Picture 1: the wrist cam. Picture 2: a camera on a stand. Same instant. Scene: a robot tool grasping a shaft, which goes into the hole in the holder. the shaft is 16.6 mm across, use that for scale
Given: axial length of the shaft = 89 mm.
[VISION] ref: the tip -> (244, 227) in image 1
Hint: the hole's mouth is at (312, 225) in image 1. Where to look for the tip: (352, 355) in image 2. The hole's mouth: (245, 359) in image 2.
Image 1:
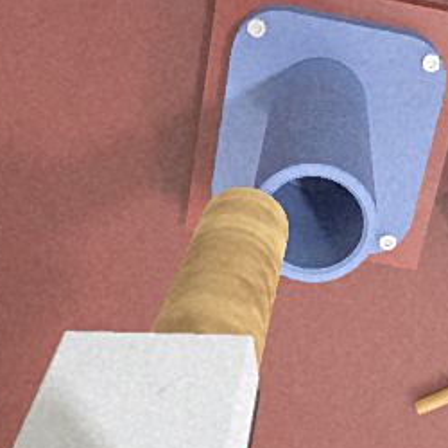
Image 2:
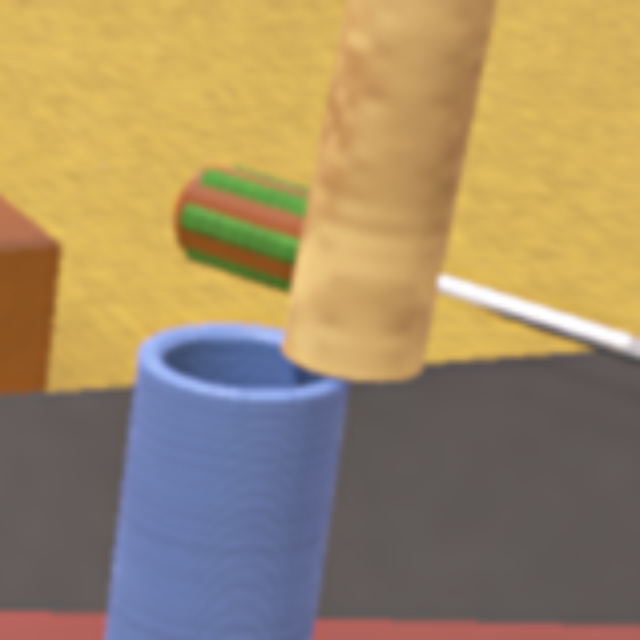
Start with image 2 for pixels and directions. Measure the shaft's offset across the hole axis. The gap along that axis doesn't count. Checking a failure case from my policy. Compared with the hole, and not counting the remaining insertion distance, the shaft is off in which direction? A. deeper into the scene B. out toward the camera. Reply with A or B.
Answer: A

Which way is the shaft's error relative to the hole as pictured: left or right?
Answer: Right

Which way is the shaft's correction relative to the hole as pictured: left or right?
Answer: Left
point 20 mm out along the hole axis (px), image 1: (309, 275)
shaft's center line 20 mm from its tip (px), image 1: (228, 277)
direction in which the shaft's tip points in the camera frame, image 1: [0.02, -0.43, 0.90]
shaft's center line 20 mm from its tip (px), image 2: (383, 194)
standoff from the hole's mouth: 1 mm
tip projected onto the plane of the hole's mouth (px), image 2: (351, 359)
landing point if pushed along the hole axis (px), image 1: (245, 226)

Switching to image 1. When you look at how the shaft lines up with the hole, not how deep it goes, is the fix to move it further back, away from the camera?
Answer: No

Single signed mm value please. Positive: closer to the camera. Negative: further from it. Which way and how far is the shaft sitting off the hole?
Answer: -2

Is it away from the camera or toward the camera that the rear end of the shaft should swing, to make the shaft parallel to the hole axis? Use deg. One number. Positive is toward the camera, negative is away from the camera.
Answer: 0

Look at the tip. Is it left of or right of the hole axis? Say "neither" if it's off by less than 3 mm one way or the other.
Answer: left

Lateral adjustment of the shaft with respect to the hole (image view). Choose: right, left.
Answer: Right

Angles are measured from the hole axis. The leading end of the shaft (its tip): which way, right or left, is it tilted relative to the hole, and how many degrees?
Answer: Right, 3°
